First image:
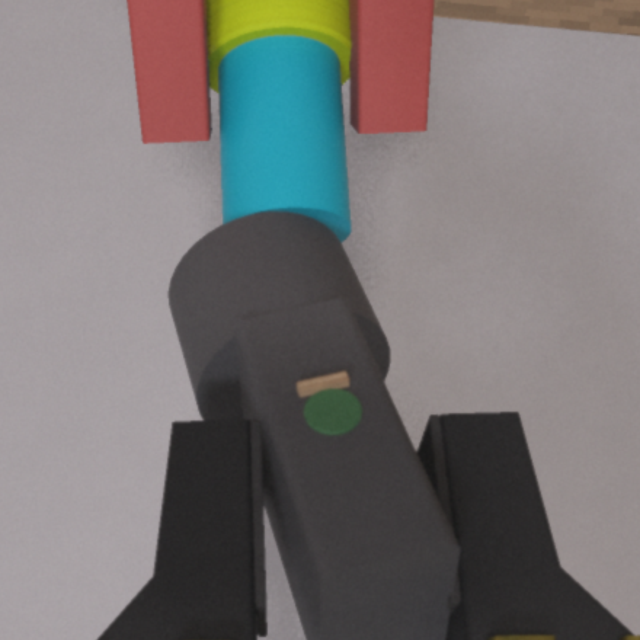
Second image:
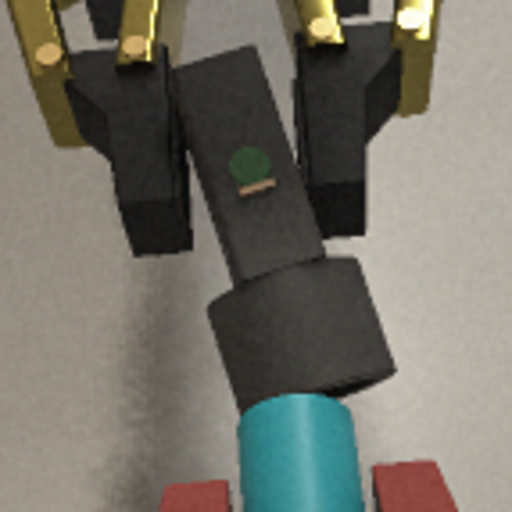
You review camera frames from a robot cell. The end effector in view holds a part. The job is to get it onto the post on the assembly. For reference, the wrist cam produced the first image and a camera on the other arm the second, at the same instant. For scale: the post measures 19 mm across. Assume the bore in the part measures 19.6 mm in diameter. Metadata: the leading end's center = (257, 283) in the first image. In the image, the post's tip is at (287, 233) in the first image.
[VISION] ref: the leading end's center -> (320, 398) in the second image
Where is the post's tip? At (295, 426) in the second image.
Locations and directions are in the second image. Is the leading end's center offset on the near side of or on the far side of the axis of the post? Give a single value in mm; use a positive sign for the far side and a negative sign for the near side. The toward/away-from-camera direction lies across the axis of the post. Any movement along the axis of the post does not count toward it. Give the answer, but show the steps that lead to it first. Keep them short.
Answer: The second image: leading end at (320, 398), post at (295, 426)
The first image: leading end at (257, 283), post at (287, 233)
Let g be the gap along the axis, d the offset away from the second image's camera, and s the offset to the right in the second image
s ≈ 4.6 mm
In the second image it looks 4.3 mm out along the axis: 0.85 g - 0.53 d + 0.01 s = 4.3
In the first image it looks 7.0 mm out along the axis: 0.92 g + 0.38 d - 0.02 s = 7.0
Solving: g = 6.6 mm, d = 2.6 mm
Answer: 2.6

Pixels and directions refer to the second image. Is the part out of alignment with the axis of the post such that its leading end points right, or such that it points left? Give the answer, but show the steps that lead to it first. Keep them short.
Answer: Leading end at (320, 398)
50 mm back along its center line: (228, 126)
If it were straight, that would be at (295, 181)
The difference has a component of 58.2 px left
At about 5.47 px/mm, that's 58.2 / 5.47 = 10.6 mm
Its tail end leans asin(10.6 / 50) = 12° that way, so its leading end points right
Answer: right

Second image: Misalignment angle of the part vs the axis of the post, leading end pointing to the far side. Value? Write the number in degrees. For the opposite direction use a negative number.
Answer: 27

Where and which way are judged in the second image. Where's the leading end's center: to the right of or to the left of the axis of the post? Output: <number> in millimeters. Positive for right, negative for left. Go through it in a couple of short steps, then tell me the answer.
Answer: Leading end at (320, 398), post at (295, 426)
Gap along the axis ≈ 6.6 mm
Pushed straight on, it lands at (323, 431)
Its miss has a component of 28.0 px right
Scale that way ≈ 6.14 px/mm
Offset = 28.0 / 6.14 = 4.6 mm
Answer: 4.6
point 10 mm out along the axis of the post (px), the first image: (290, 297)
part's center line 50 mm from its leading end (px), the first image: (365, 569)
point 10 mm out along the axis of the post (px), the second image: (290, 375)
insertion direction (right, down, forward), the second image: [0.07, 0.81, -0.58]
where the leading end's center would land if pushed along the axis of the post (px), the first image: (256, 241)

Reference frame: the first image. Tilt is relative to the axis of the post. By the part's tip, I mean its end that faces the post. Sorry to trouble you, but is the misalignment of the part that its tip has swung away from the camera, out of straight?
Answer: Yes

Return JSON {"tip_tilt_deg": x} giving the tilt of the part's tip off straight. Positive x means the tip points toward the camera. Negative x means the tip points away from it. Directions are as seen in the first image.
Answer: {"tip_tilt_deg": -26}

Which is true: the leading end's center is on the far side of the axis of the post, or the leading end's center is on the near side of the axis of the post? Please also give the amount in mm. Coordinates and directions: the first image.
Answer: far side, 2.5 mm

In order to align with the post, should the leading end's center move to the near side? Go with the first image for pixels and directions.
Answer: yes
